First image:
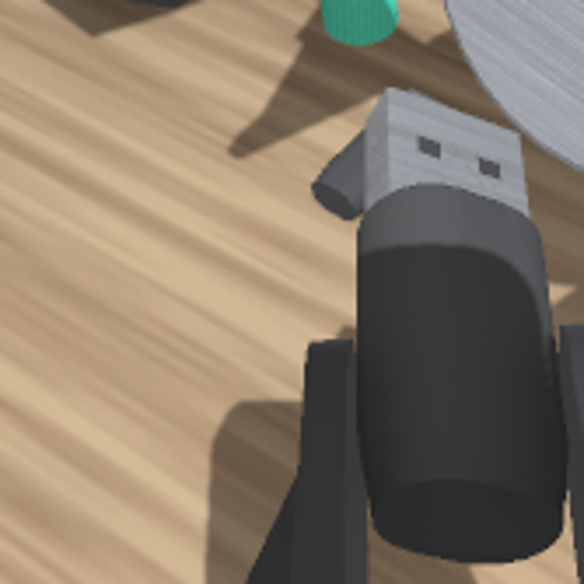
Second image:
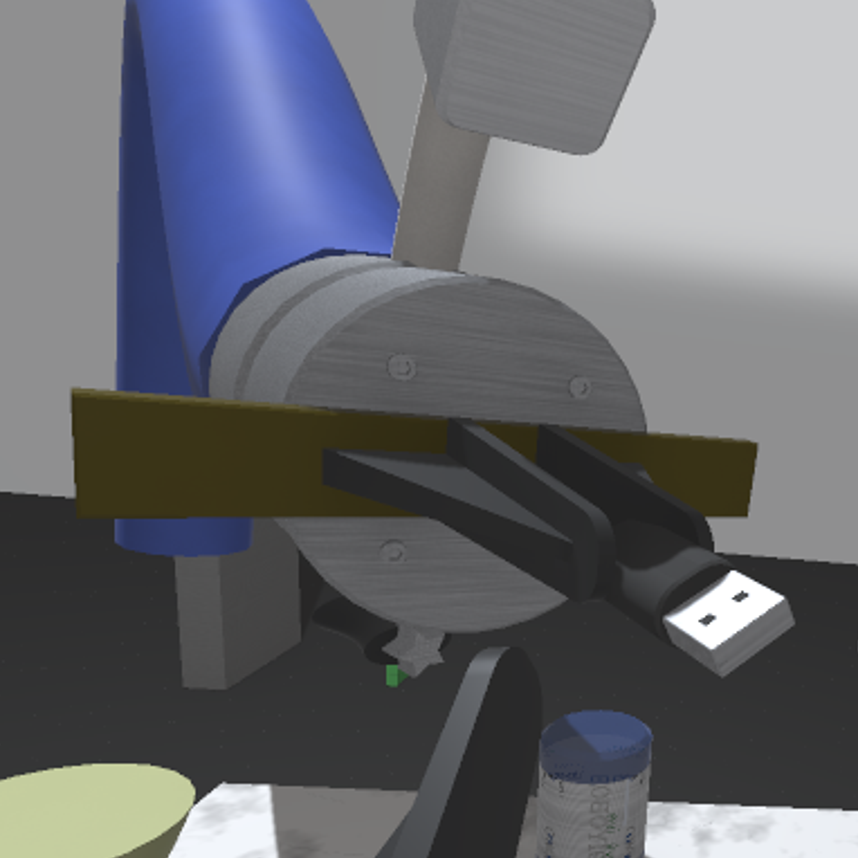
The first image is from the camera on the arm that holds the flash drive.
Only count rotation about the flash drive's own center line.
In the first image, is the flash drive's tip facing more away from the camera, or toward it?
Away
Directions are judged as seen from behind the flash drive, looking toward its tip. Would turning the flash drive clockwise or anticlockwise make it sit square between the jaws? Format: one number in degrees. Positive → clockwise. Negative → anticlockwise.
-31
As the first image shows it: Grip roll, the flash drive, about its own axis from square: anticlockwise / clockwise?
Clockwise
